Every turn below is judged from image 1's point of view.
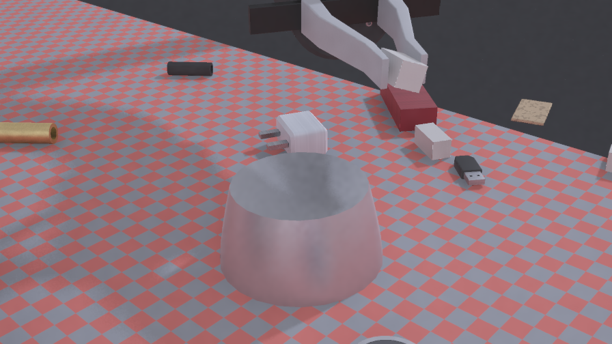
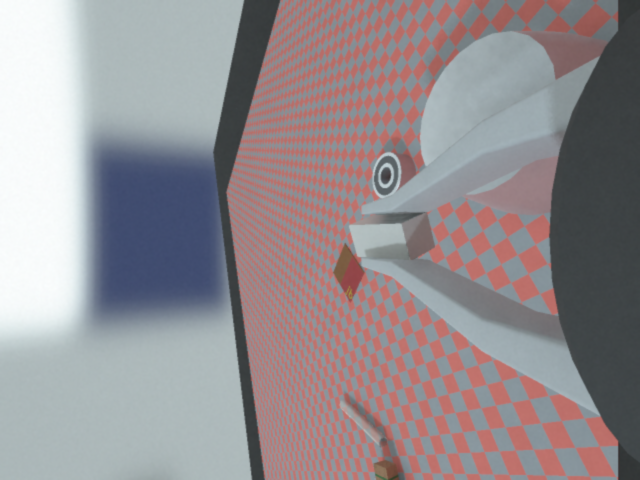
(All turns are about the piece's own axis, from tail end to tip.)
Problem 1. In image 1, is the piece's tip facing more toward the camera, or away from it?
Toward
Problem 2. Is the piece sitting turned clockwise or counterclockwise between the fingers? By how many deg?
Clockwise, 20°
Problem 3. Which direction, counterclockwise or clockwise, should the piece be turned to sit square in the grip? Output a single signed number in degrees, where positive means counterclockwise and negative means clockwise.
20
